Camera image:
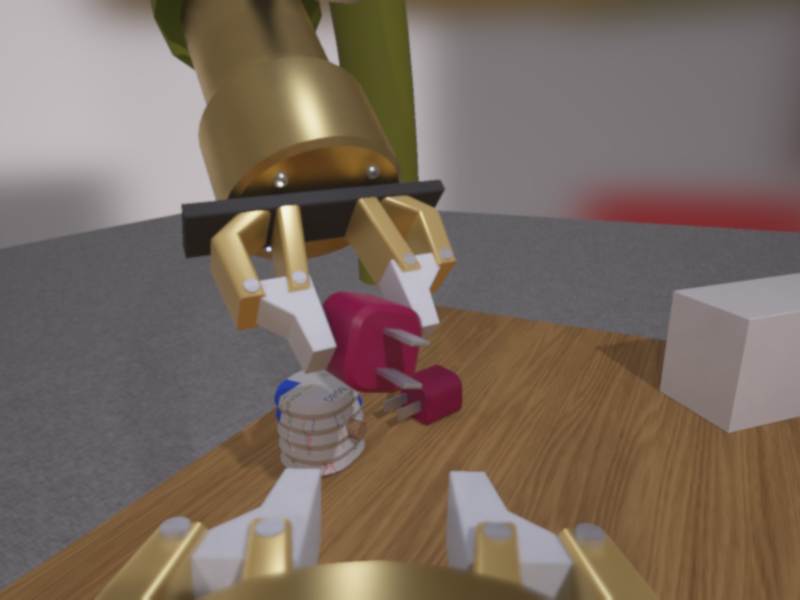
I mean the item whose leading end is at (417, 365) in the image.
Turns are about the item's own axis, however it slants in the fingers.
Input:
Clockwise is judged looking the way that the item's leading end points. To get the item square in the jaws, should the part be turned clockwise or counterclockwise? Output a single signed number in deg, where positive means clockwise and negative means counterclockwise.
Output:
+17
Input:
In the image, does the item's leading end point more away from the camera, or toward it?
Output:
Toward
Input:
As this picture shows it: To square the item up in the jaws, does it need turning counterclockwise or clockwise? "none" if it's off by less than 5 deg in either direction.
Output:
Counterclockwise
